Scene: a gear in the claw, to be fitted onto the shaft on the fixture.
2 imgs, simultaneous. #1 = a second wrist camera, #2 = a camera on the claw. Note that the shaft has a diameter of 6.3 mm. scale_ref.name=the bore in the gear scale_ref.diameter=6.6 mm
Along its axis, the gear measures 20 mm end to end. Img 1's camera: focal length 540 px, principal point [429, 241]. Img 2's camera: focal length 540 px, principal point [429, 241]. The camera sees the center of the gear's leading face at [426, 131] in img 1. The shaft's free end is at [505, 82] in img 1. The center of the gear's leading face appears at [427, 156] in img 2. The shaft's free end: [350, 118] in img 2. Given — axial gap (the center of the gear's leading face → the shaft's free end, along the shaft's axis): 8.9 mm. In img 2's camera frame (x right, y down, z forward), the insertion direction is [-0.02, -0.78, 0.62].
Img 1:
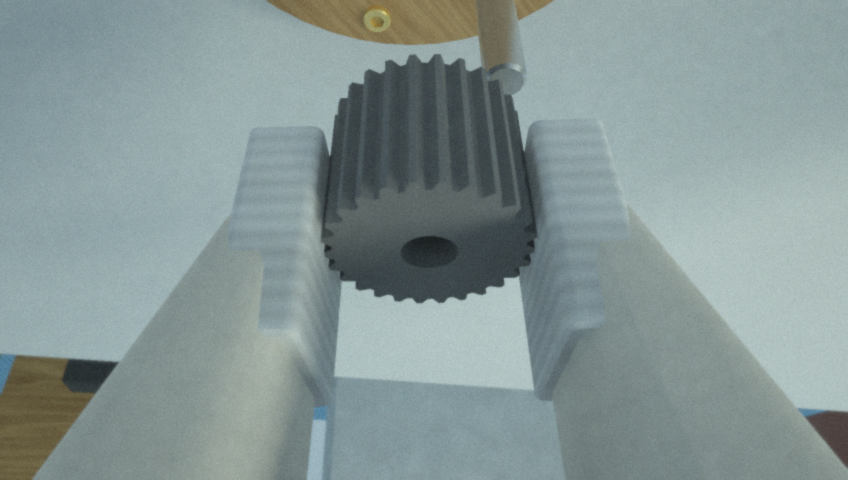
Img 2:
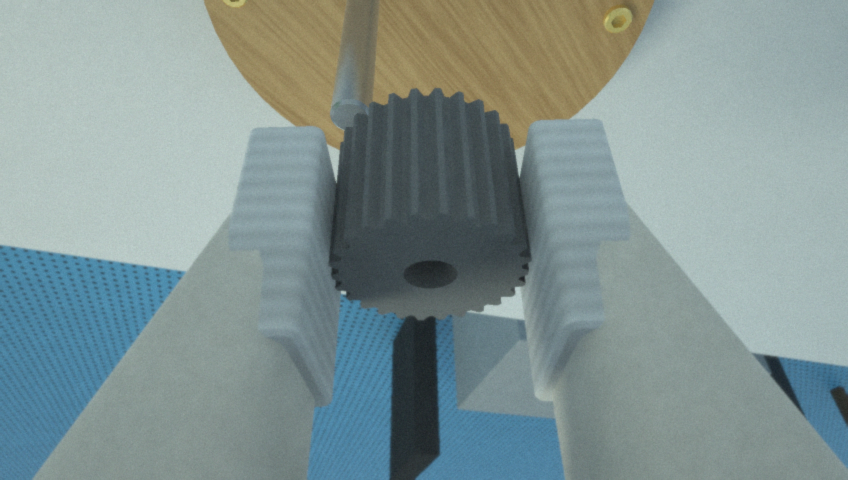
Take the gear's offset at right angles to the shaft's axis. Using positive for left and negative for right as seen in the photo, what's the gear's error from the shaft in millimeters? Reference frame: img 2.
-11.4 mm

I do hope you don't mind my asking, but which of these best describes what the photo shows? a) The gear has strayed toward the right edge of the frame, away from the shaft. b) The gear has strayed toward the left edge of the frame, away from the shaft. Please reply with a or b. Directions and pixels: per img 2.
a

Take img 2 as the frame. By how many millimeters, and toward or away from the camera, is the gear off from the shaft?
1.2 mm toward the camera.

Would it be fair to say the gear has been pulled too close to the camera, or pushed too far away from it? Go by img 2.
pulled

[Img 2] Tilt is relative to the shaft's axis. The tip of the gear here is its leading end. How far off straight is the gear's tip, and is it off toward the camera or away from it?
4°, toward the camera

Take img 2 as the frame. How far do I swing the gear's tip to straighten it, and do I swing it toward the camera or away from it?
4°, away from the camera
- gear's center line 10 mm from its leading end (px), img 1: [427, 188]
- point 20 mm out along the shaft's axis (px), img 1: [520, 196]
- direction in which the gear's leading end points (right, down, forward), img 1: [-0.02, -0.82, 0.57]
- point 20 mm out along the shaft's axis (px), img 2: [339, 218]
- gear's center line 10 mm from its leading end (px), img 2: [428, 212]
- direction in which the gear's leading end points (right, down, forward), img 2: [-0.02, -0.82, 0.57]
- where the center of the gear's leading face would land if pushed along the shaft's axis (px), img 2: [426, 116]
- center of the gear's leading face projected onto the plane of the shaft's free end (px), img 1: [425, 84]
